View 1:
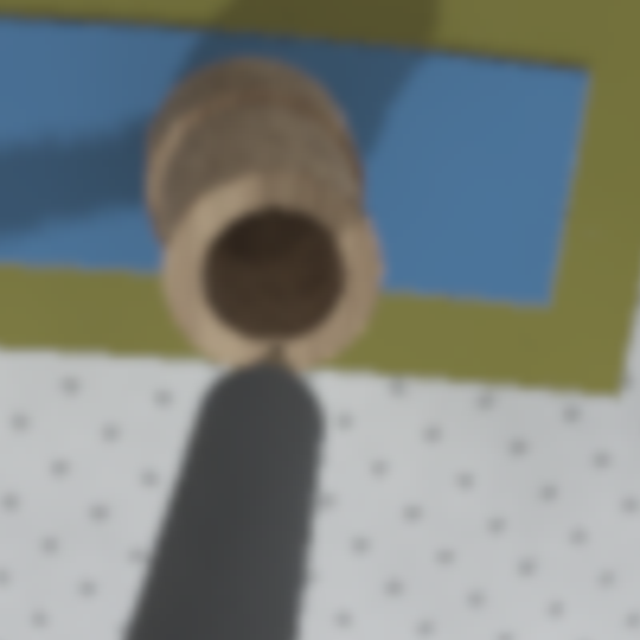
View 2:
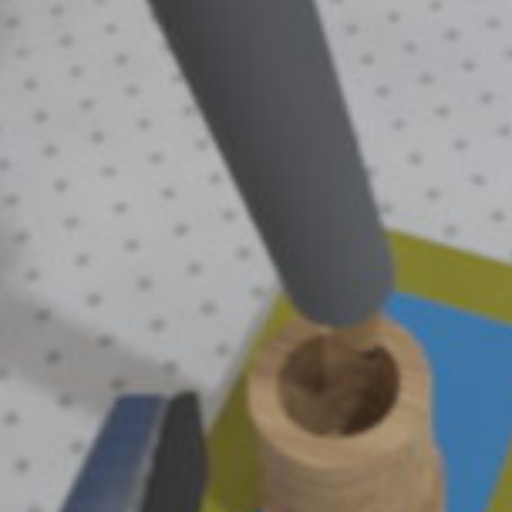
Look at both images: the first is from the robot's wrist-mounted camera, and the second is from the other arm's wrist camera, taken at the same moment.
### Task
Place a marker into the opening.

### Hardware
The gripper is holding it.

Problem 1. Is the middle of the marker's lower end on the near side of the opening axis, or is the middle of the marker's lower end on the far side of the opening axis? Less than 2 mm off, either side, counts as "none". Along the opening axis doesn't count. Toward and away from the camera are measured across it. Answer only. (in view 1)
far side
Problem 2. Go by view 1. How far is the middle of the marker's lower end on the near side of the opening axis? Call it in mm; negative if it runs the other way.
-5.7
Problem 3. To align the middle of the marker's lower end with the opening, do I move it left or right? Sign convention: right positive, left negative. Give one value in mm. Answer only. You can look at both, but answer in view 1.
1.4
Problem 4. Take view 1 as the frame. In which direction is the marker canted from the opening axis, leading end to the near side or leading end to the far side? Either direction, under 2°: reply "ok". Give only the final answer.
far side
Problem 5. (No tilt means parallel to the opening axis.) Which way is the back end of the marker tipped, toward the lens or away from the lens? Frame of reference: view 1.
Toward the lens
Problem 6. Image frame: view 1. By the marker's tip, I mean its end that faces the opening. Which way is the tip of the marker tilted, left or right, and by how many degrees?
Right, 7 degrees
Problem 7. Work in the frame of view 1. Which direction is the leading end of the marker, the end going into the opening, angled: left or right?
right
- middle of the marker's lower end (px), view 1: (277, 350)
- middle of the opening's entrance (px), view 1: (273, 275)
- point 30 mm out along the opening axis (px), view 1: (292, 368)
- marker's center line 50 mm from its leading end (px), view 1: (240, 516)
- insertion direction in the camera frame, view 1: [0.01, -0.58, 0.82]
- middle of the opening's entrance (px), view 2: (338, 383)
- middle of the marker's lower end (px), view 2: (371, 355)
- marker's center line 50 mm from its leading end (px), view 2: (301, 176)
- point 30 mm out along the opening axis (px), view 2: (323, 272)
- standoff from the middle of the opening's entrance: 11.1 mm
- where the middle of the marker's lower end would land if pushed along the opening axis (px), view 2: (374, 392)
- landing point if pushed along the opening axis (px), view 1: (271, 317)
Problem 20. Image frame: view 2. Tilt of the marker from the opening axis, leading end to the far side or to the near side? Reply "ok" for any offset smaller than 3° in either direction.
far side
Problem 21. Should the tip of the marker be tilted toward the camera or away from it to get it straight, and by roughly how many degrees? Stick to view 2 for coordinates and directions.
Toward the camera, 6°
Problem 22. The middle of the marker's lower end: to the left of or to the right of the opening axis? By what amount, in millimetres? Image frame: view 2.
right, 5.3 mm
